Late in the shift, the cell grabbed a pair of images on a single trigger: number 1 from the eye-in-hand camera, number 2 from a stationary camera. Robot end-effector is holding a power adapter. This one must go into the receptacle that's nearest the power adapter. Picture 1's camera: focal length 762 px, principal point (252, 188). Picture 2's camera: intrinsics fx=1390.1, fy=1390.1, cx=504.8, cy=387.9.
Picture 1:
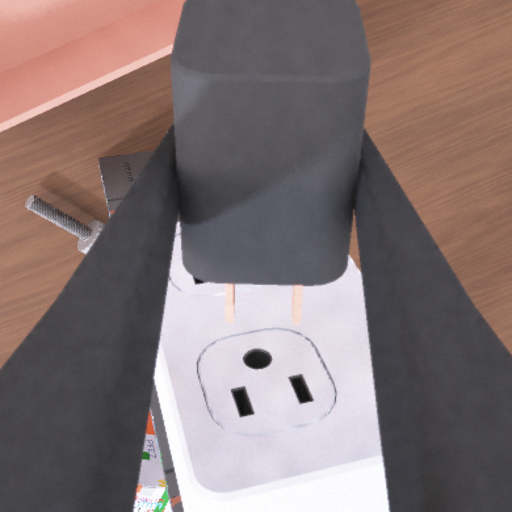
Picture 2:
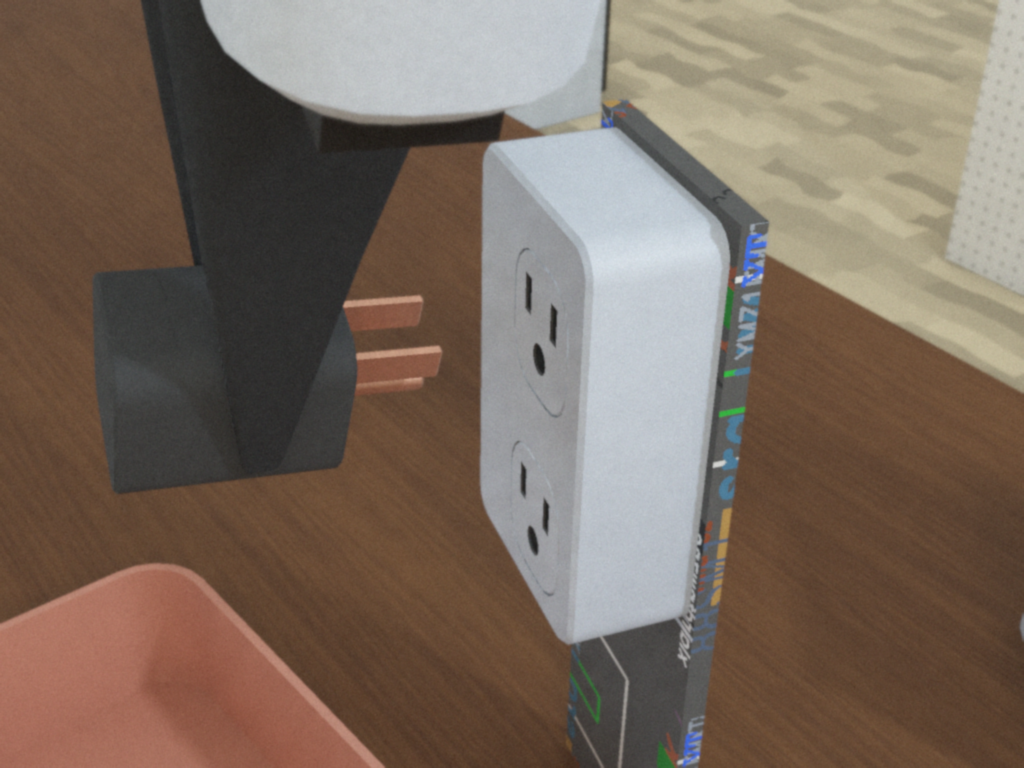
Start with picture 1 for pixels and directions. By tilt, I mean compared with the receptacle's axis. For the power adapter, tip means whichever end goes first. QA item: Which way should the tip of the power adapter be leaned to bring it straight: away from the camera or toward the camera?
The tip should be leaned 5° toward the camera.
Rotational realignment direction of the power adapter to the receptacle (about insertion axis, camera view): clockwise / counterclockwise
counterclockwise
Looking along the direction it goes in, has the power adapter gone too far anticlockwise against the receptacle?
No
